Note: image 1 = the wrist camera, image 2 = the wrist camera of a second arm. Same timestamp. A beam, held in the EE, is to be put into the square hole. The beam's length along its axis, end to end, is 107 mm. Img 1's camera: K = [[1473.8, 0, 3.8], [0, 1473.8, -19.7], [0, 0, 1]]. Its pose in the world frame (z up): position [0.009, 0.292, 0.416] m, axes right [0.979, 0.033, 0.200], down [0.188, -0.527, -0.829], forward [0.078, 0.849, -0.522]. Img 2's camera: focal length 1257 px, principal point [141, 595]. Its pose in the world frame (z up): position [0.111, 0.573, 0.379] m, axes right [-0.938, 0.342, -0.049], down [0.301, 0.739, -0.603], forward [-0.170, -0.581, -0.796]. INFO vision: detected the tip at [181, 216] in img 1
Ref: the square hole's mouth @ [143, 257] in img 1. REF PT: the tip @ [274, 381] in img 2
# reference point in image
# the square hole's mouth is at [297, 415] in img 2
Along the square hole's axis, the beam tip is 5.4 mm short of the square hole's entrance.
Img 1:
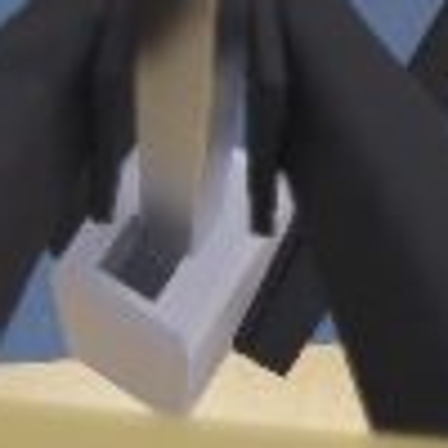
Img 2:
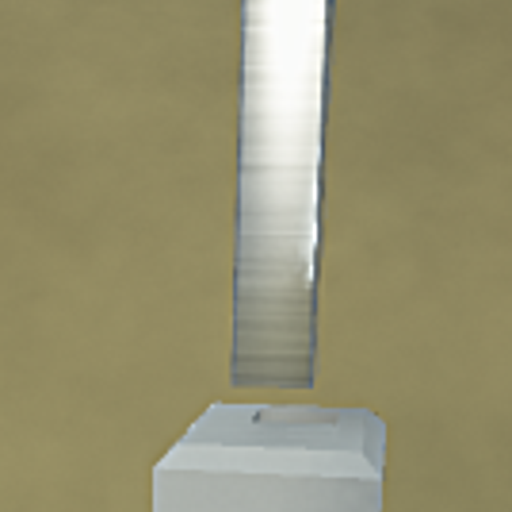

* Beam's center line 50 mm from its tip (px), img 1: [189, 95]
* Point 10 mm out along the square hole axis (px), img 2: [300, 337]
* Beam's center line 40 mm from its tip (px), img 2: [288, 26]
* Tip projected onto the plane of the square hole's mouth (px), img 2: [273, 424]
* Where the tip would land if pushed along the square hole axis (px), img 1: [181, 227]
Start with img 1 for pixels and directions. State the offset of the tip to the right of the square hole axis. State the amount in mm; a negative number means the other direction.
+5.8
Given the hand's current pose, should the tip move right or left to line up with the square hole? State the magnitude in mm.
Left, 5.8 mm
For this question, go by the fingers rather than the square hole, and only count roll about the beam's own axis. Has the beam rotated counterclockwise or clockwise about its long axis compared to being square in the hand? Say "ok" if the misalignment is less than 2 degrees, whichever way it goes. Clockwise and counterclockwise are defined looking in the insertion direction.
Clockwise
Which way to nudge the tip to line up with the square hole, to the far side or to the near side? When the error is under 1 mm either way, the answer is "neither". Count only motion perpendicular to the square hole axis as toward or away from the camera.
Near side
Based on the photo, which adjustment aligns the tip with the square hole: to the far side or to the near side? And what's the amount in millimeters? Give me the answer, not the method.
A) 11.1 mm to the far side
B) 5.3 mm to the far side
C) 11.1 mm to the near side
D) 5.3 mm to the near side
D
